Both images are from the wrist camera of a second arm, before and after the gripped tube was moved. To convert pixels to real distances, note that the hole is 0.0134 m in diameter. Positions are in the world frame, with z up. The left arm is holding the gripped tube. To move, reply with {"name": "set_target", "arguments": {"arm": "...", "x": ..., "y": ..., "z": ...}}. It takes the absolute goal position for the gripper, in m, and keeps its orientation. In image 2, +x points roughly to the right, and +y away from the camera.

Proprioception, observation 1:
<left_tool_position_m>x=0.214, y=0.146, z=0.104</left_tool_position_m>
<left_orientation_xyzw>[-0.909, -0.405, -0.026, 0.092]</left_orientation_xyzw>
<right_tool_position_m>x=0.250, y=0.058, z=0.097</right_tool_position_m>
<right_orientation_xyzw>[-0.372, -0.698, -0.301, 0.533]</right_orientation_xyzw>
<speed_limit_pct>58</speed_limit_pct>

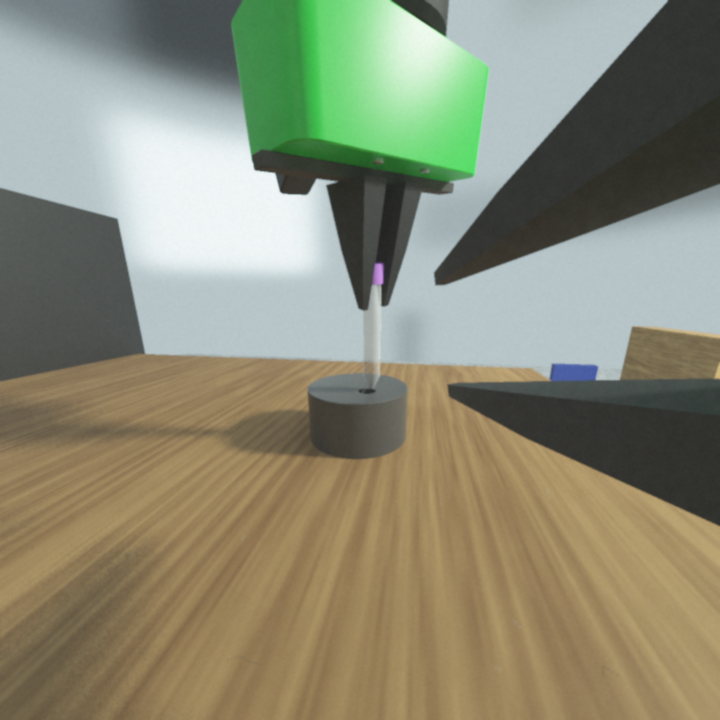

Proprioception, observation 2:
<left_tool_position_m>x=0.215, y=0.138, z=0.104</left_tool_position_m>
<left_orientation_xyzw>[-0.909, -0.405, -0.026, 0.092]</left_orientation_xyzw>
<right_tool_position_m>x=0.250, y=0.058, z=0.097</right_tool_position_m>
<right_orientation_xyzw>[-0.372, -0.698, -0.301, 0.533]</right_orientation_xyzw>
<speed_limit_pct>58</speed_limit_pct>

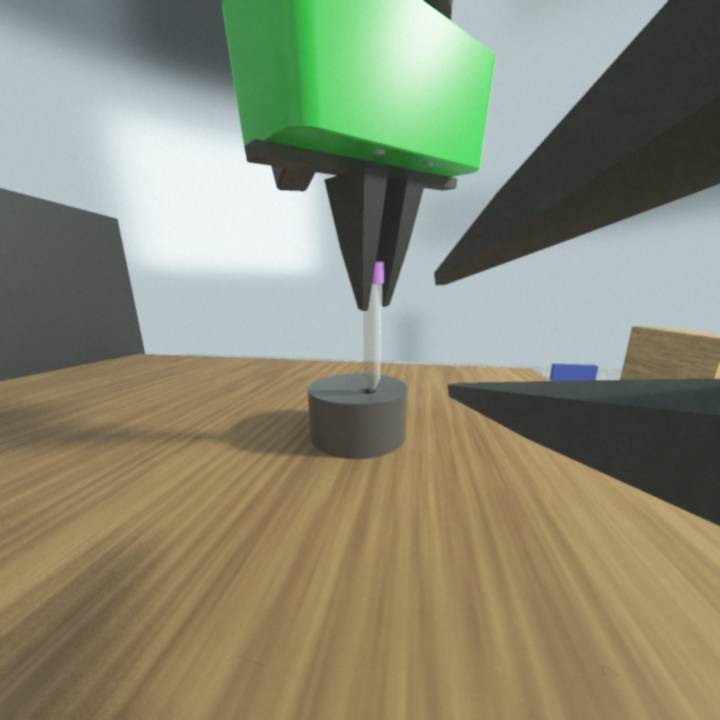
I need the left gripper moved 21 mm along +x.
{"name": "set_target", "arguments": {"arm": "left", "x": 0.236, "y": 0.138, "z": 0.104}}
